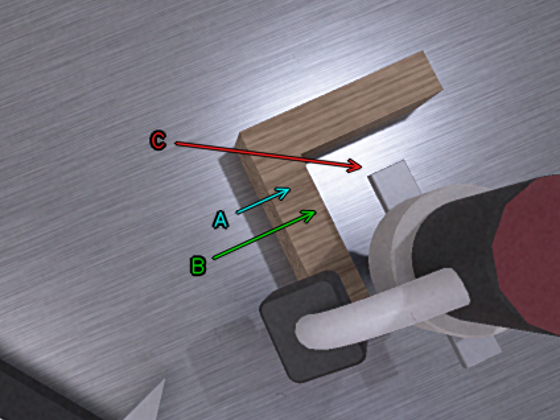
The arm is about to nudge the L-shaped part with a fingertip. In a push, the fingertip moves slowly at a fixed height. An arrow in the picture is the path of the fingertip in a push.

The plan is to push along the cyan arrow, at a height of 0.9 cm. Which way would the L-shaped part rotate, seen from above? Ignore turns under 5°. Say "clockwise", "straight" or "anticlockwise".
straight
